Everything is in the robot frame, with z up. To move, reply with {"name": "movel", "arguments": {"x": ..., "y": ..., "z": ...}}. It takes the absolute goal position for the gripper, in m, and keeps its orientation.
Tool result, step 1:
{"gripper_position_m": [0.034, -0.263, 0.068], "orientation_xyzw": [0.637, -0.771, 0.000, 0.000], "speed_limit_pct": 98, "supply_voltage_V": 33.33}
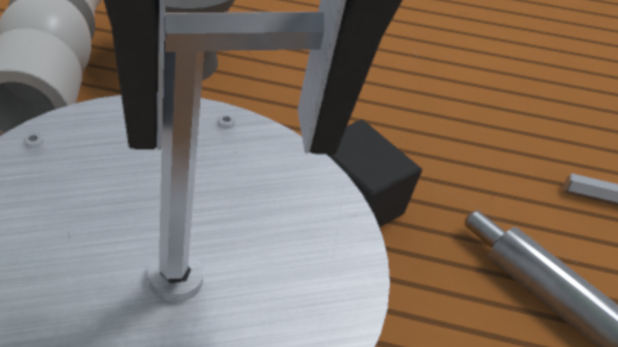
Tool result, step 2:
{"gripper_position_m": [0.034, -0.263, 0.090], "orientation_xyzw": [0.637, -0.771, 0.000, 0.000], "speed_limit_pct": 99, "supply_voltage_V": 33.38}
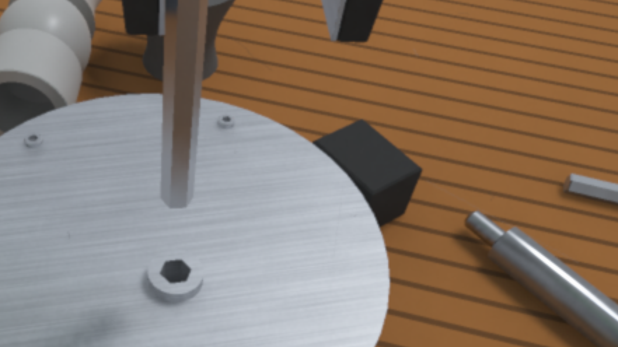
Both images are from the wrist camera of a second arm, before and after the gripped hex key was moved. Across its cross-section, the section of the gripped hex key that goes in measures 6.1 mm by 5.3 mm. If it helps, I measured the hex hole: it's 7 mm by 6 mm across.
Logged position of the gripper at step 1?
[0.034, -0.263, 0.068]
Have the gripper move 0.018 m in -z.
{"name": "movel", "arguments": {"x": 0.034, "y": -0.263, "z": 0.072}}
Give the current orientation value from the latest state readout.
[0.637, -0.771, 0.000, 0.000]
